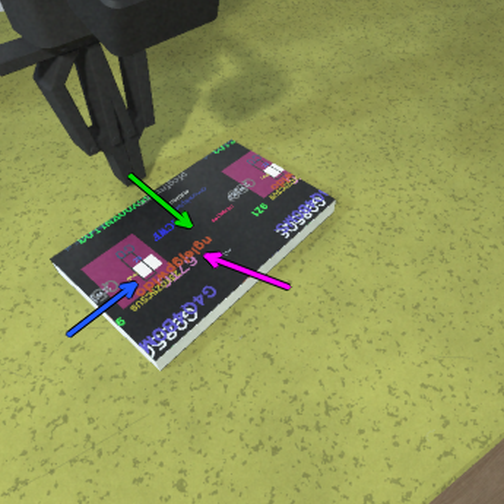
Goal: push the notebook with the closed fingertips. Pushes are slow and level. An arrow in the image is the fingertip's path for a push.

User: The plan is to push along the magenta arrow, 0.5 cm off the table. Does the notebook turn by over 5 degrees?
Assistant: Yes
